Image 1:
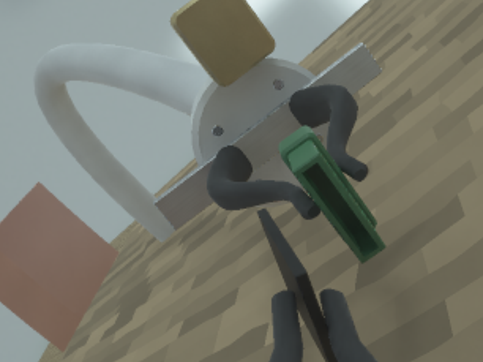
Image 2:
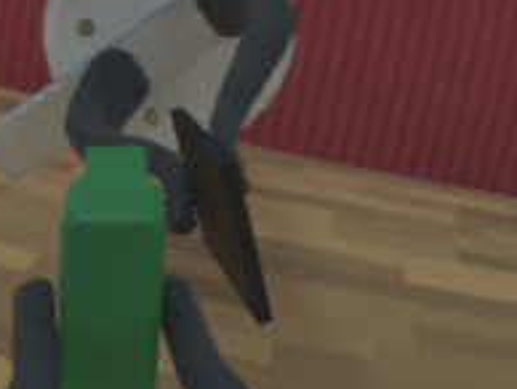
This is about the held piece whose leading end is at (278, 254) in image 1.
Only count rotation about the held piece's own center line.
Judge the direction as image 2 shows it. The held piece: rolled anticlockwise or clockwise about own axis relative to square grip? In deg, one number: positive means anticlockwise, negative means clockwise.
-20
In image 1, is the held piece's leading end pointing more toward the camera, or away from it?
away
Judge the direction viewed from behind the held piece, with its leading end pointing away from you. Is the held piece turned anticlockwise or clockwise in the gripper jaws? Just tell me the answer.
anticlockwise
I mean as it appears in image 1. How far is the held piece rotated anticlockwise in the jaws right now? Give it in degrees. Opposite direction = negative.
20
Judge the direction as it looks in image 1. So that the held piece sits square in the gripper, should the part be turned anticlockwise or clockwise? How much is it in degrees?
clockwise, 20 deg
